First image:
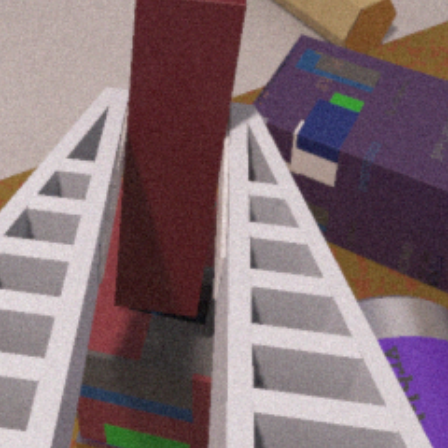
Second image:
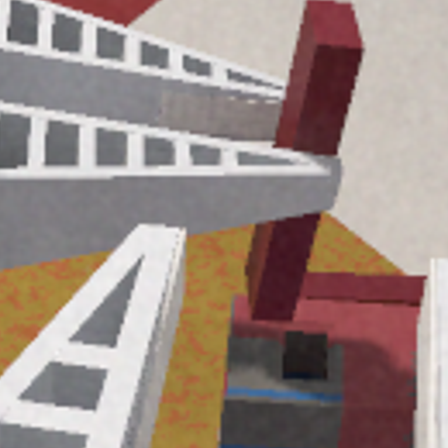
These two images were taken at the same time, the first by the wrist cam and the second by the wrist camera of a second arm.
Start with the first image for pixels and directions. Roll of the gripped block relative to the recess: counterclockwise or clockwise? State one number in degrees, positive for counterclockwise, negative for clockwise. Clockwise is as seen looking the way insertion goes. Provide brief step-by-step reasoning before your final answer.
Across its lower end, its midline runs from [117, 287] to [197, 298]
Matched to the recess, that would run from [118, 283] to [196, 303]
So it's rolled about 8° counterclockwise
So: 8

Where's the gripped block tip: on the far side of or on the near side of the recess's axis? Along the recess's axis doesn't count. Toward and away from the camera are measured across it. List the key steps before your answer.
The first image: lower end at [157, 292], recess at [171, 292]
The second image: lower end at [267, 296], recess at [306, 349]
Let g be the gap along the axis, d the offset away from the first image's camera, and s the offset to the right in the first image
s ≈ -2.6 mm
In the first image it looks 0.0 mm out along the axis: 0.54 g + 0.84 d + 0.01 s = 0.0
In the second image it looks 9.7 mm out along the axis: 0.76 g + 0.21 d - 0.61 s = 9.7
Solving: g = 13.0 mm, d = -8.3 mm
So: Near side

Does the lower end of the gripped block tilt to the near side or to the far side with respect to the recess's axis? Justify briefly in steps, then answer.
If it were straight, the gripped block would be seen about 33° from end-on
It's seen about 39° from end-on
Its top leans 39 - 33 = 6° to the far side, so its lower end points to the near side
So: Near side
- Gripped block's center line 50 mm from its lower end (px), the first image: [183, 69]
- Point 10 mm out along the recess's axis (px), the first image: [170, 262]
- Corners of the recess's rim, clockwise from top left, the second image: [285, 324], [328, 327], [327, 375], [282, 372]
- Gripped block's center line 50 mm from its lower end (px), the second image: [318, 90]
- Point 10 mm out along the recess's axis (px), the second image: [310, 311]
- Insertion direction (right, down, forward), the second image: [-0.05, 0.84, 0.54]
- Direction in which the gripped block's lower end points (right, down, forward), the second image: [-0.16, 0.78, 0.60]
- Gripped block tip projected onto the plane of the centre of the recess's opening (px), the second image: [263, 345]
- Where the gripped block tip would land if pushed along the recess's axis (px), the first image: [159, 331]
